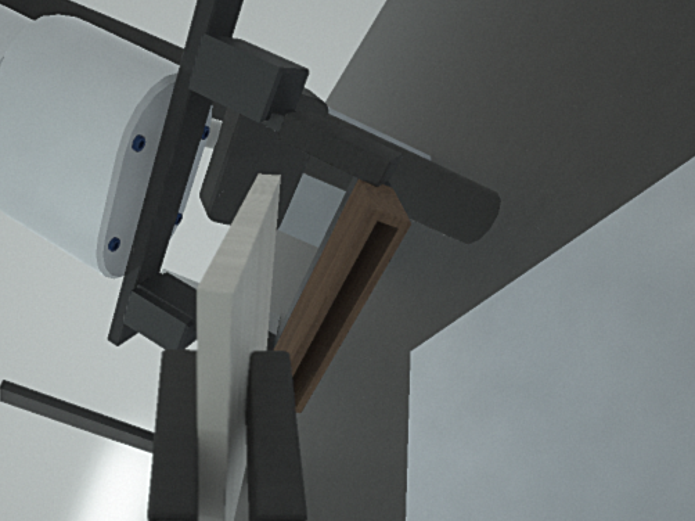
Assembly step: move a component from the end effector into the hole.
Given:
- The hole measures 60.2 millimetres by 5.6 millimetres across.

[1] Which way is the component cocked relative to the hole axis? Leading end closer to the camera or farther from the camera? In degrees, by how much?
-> Farther, 2.6 degrees
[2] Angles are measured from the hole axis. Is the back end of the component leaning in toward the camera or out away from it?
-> toward
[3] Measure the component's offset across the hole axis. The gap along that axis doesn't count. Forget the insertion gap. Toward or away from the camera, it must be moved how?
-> Away from the camera
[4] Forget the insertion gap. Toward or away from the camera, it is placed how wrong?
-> Too much toward the camera
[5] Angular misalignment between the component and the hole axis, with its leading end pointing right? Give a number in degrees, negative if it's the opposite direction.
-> 5.6
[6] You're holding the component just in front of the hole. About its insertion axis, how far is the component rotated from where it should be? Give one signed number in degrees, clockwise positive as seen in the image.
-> -17.8°
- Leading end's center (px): (261, 291)
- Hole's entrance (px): (332, 324)
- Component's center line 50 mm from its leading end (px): (223, 415)
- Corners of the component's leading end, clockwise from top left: (258, 173), (280, 175), (263, 385), (246, 383)
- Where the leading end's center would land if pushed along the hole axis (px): (261, 289)
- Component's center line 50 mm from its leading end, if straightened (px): (251, 426)
